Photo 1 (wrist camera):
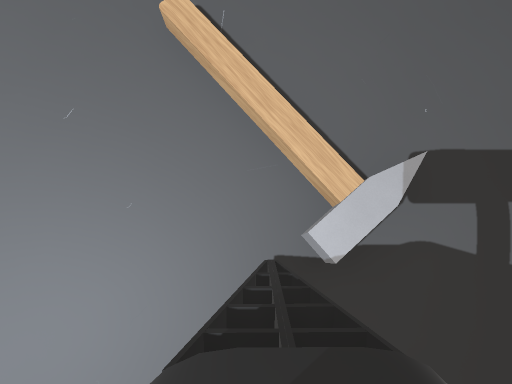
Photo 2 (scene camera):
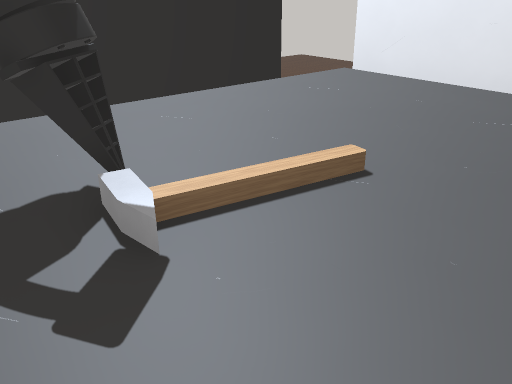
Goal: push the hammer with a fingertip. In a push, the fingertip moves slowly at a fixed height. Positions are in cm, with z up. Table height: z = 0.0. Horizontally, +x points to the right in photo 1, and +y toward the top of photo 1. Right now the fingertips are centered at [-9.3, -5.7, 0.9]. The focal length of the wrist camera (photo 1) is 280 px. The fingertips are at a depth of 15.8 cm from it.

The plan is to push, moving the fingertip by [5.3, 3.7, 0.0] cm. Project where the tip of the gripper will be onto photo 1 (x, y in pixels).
[359, 201]

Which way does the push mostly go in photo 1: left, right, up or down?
right

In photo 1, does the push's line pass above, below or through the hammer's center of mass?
Below it

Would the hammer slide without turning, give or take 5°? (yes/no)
no
